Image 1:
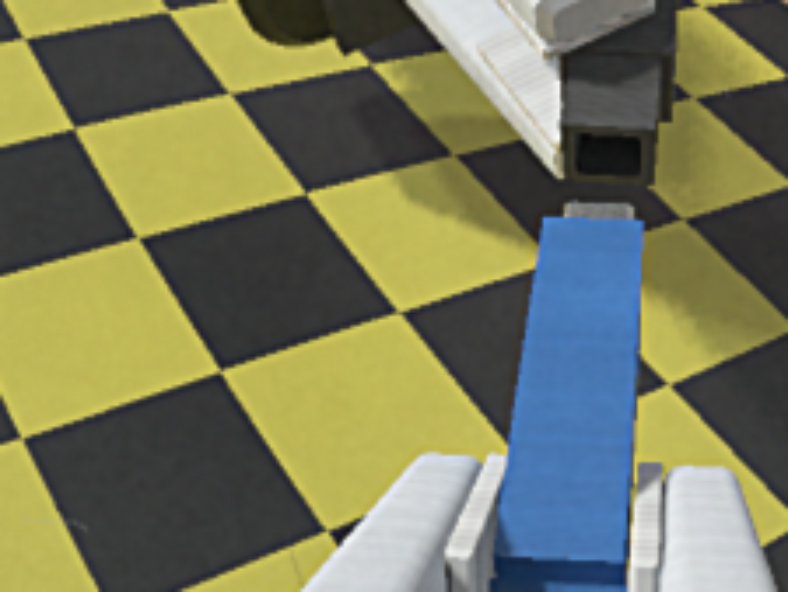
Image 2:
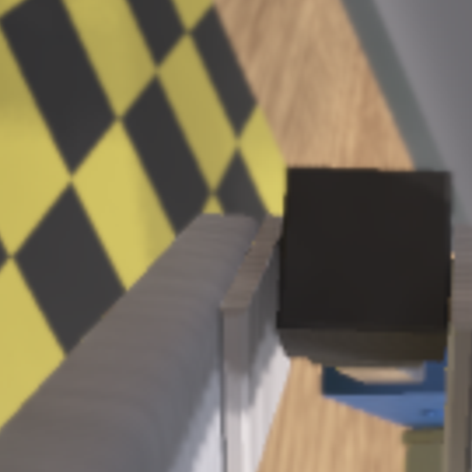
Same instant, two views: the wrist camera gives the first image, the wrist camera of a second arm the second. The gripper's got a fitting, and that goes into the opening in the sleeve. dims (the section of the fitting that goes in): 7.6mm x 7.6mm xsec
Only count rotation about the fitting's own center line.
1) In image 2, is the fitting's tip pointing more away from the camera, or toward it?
toward
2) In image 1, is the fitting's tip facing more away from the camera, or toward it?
away
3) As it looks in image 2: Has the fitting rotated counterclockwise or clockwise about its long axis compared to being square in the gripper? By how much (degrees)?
0°
